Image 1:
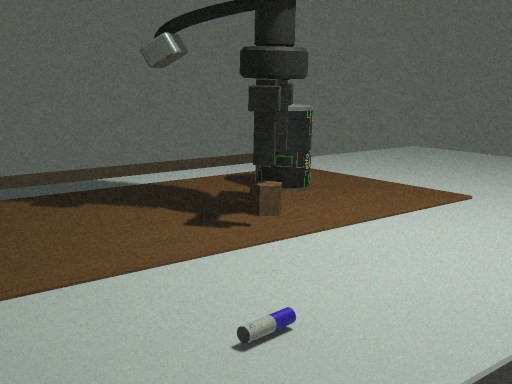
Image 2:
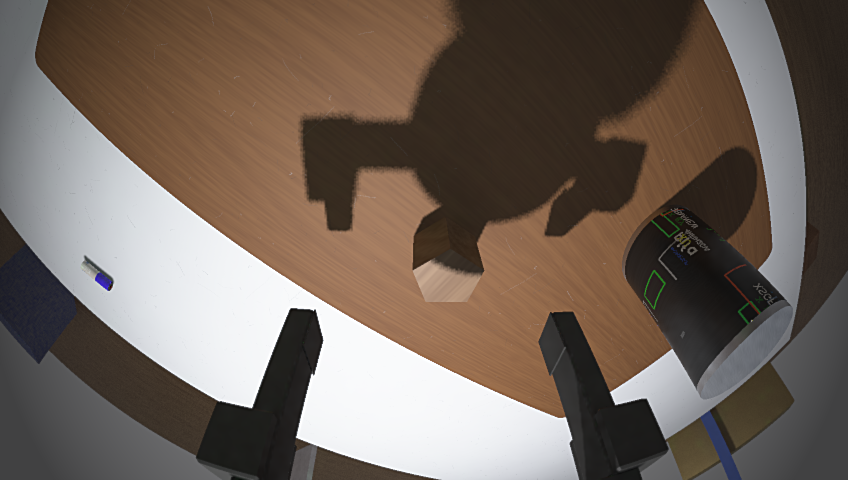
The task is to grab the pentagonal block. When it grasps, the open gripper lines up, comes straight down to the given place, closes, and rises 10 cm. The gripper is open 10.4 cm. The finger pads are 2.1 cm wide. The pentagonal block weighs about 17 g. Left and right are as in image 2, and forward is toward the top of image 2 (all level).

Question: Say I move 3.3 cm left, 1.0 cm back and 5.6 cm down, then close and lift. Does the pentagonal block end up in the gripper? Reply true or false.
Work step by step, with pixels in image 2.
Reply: Open fingertips: [294, 268] and [461, 273]
Their height above the table: 0.7 cm
Way in: a finger hits the pentagonal block at [470, 287].
Answer: false
